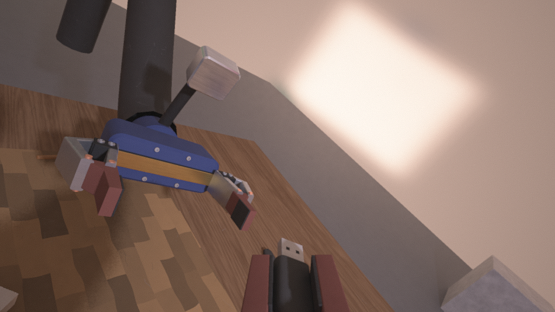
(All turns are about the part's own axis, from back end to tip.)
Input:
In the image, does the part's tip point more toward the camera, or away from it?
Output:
away
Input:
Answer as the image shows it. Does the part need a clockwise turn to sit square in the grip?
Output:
no
